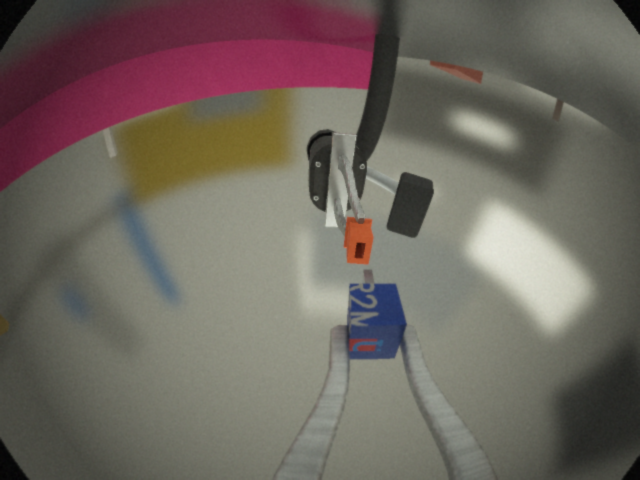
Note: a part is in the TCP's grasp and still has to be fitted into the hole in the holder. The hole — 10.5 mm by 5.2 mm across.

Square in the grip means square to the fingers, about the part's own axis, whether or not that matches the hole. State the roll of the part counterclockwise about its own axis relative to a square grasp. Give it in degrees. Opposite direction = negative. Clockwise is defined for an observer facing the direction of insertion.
0

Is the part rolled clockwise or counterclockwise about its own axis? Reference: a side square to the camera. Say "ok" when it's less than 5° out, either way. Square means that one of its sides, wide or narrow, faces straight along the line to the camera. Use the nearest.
clockwise

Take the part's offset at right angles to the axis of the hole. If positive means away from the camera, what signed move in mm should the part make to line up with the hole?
+4.0 mm

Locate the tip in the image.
(366, 277)

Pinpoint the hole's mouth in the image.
(359, 250)

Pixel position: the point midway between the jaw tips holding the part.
(373, 328)

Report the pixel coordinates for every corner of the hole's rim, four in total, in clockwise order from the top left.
(356, 242), (365, 243), (363, 258), (354, 258)

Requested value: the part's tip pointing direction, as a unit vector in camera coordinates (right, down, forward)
[0.05, -0.51, 0.86]

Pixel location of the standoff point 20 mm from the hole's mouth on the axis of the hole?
(362, 272)

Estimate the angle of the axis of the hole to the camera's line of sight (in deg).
32°

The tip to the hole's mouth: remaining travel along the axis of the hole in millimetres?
29.4 mm

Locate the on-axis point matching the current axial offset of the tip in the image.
(364, 284)

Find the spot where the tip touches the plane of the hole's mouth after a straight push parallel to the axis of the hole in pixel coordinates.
(361, 244)

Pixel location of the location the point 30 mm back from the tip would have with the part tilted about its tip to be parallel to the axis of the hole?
(373, 328)
